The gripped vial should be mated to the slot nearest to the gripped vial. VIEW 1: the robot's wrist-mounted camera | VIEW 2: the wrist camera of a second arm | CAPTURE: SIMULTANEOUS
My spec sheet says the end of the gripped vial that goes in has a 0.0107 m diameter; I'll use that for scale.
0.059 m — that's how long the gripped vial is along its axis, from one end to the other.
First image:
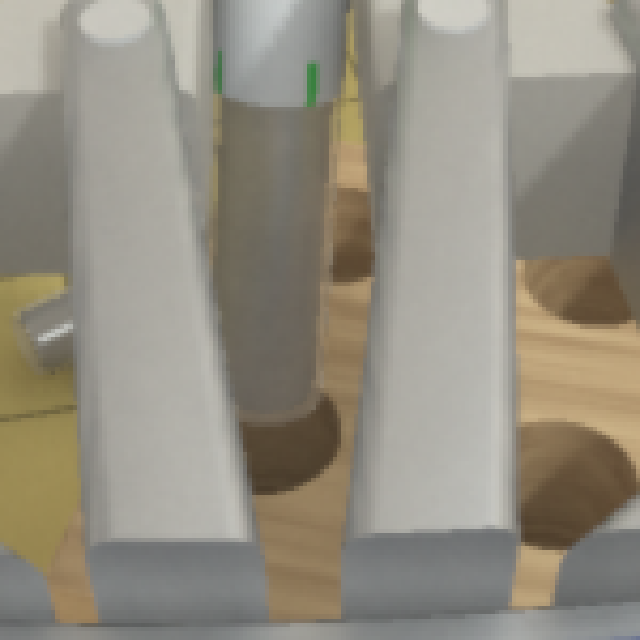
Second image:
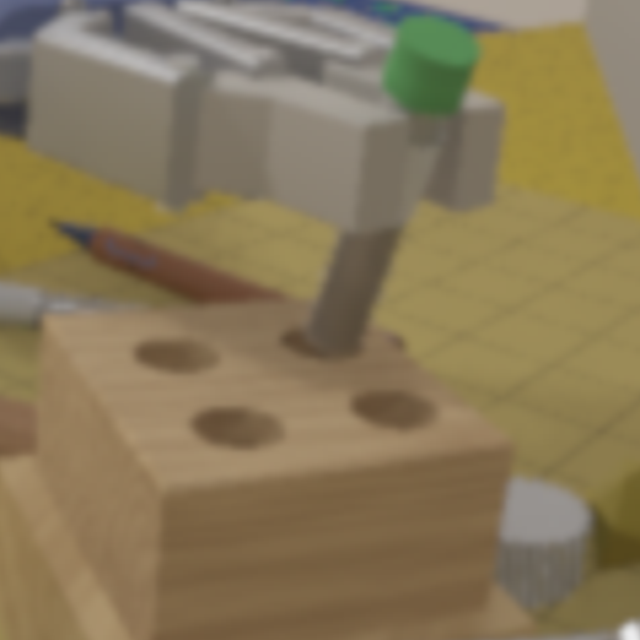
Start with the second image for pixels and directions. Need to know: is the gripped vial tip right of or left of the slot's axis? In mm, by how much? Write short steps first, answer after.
Tip at (332, 338), slot at (322, 343)
Gap along the axis ≈ 1.8 mm
Pushed straight in, it lands at (331, 348)
Its miss has a component of 9.4 px right
Scale that way ≈ 6.02 px/mm
Offset = 9.4 / 6.02 = 1.6 mm
Answer: Right, 1.6 mm
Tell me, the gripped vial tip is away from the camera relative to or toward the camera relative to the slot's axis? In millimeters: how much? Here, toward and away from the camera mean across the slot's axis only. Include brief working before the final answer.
The second image: tip at (332, 338), slot at (322, 343)
The first image: tip at (261, 397), slot at (260, 431)
Let g be the gap along the axis, d the offset away from the second image's camera, and s the offset to the right in the second image
s ≈ 1.6 mm
In the second image it looks 1.0 mm out along the axis: 0.92 g + 0.39 d = 1.0
In the first image it looks 3.0 mm out along the axis: 0.63 g - 0.53 d + 0.57 s = 3.0
Solving: g = 1.8 mm, d = -1.8 mm
Answer: Toward, 1.8 mm
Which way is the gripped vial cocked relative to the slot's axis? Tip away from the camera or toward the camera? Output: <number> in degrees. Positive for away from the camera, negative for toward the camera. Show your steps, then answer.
If it were straight, the gripped vial would be seen about 67° from end-on
It's seen about 50° from end-on
Its top leans 67 - 50 = 17° toward the camera, so its tip points away from the camera
Answer: 17
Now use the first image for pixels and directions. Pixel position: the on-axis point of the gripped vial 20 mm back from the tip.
(271, 187)
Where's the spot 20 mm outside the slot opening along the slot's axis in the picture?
(251, 271)
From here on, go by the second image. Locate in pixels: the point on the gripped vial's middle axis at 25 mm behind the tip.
(375, 221)
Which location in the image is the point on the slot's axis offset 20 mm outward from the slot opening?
(335, 230)
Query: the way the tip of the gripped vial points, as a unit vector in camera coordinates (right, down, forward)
[-0.23, 0.86, 0.45]
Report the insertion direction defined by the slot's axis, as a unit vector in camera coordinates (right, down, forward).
[-0.09, 0.99, 0.14]
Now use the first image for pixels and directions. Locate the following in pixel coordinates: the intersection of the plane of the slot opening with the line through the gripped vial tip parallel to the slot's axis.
(262, 410)
